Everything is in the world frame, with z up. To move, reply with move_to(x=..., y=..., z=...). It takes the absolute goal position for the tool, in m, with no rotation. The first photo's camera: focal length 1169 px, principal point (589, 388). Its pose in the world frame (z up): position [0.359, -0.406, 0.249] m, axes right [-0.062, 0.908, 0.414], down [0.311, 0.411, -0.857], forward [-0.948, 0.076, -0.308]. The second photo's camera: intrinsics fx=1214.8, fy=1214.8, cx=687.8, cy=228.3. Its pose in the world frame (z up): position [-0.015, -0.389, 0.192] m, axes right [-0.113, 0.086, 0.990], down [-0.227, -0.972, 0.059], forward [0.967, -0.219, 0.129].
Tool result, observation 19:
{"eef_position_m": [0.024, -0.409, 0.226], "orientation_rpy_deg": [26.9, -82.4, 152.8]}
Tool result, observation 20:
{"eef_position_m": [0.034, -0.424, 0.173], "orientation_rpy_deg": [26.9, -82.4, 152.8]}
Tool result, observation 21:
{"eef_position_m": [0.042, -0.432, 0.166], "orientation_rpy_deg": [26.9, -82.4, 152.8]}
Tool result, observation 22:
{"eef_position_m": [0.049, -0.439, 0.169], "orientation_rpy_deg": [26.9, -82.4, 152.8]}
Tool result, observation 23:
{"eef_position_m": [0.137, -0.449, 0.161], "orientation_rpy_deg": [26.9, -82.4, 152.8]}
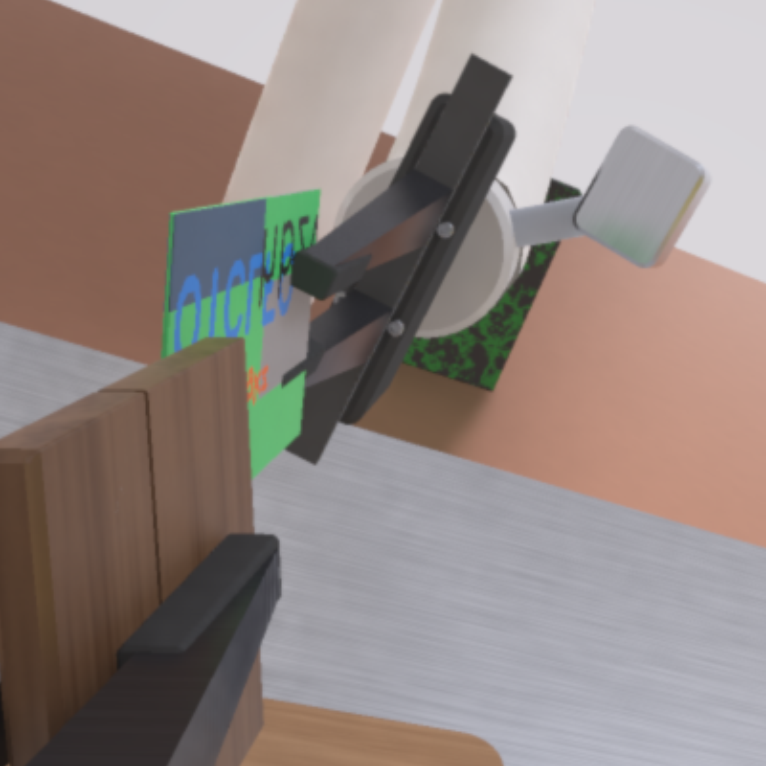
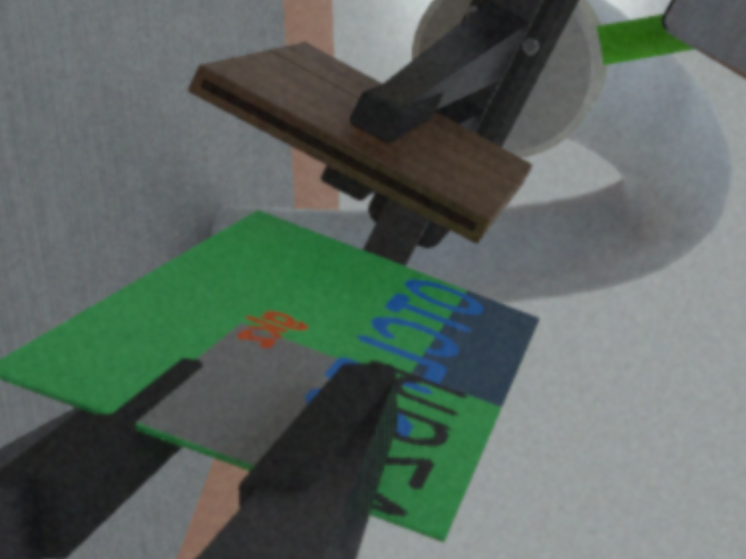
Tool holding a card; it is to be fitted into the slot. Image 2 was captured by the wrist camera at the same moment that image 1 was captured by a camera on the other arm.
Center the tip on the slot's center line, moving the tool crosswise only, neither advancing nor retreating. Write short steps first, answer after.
Now at [0.137, -0.449, 0.161]
Move by [0.002, 0.018, -0.013]
x: 0.137 + 0.002 = 0.139
y: -0.449 + 0.018 = -0.431
z: 0.161 - 0.013 = 0.148
So: move_to(x=0.139, y=-0.431, z=0.148)

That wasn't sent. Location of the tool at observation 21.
[0.042, -0.432, 0.166]

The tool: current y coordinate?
-0.449

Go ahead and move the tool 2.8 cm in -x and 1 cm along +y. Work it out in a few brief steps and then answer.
Now at [0.137, -0.449, 0.161]
Move by [-0.028, 0.010, 0.000]
x: 0.137 - 0.028 = 0.109
y: -0.449 + 0.010 = -0.439
z: 0.161 + 0.000 = 0.161
So: move_to(x=0.109, y=-0.439, z=0.161)
